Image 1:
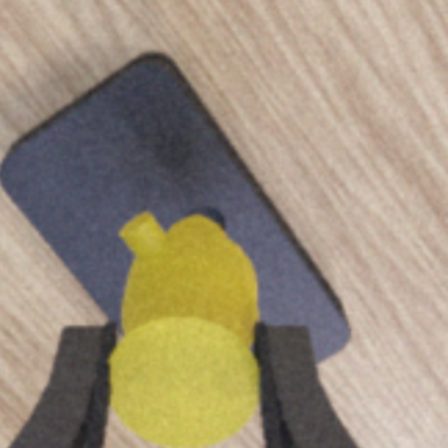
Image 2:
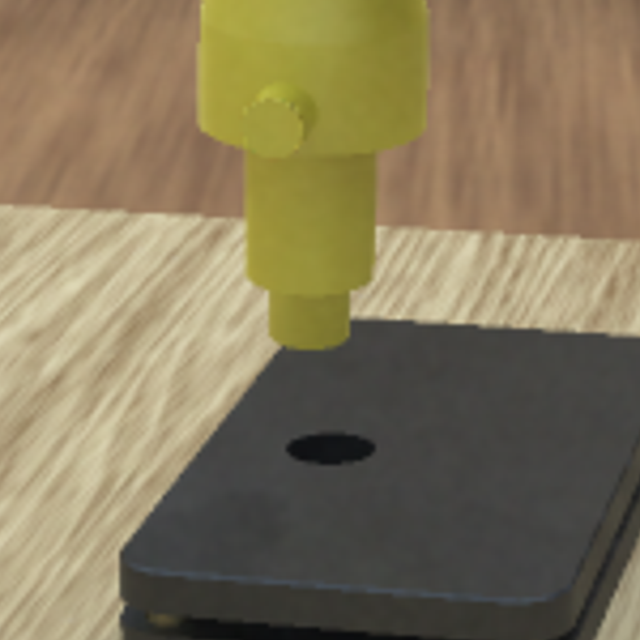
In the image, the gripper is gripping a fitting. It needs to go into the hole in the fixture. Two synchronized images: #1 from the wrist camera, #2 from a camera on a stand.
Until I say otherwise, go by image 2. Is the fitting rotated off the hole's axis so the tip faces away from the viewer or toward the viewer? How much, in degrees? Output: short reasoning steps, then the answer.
If it were straight, the fitting would be seen about 72° from end-on
It's seen about 70° from end-on
Its back end leans 72 - 70 = 2° toward the viewer, so its tip points away from the viewer
Final answer: away, 2°

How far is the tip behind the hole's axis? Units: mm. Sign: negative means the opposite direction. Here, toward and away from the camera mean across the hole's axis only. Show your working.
Image 2: tip at [308, 336], hole at [330, 448]
Image 1: tip at [197, 234], hole at [204, 225]
Let g be the gap along the axis, d the offset away from image 2's camera, and s the offset to the right in image 2
s ≈ -2.4 mm
In image 2 it looks 12.8 mm out along the axis: 0.94 g + 0.34 d = 12.8
In image 1 it looks -1.5 mm across the axis (right is positive): 0.73 d - 0.68 s = -1.5
Solving: g = 15.2 mm, d = -4.3 mm
Final answer: -4.3

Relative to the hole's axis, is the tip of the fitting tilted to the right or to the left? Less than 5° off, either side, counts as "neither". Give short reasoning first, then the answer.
Tip at [308, 336]
30 mm back along its center line: [313, 83]
If it were straight, that would be at [306, 81]
The difference has a component of 6.6 px to the right
At about 8.94 px/mm, that's 6.6 / 8.94 = 0.7 mm
Its back end leans asin(0.7 / 30) = 1° that way, so its tip points to the left
Final answer: neither
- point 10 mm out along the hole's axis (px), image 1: [204, 243]
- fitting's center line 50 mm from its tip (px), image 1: [186, 353]
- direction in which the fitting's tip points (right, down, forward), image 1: [0.05, -0.39, 0.92]
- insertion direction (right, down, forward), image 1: [0.01, -0.40, 0.92]
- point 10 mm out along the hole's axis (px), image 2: [330, 367]
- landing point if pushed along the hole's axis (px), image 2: [309, 461]
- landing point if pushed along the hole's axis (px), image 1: [197, 207]
